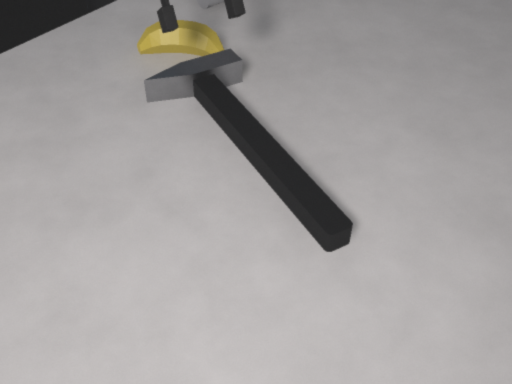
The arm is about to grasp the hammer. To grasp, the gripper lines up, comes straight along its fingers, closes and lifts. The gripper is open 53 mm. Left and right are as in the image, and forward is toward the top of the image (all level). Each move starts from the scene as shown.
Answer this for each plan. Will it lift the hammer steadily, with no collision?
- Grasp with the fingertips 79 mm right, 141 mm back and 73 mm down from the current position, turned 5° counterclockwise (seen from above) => No
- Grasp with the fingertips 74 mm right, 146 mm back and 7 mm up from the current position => No
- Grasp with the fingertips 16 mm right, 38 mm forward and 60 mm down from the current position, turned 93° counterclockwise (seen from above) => Yes
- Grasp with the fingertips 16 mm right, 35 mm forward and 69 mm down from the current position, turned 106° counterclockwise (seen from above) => Yes
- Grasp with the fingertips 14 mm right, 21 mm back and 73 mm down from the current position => Yes
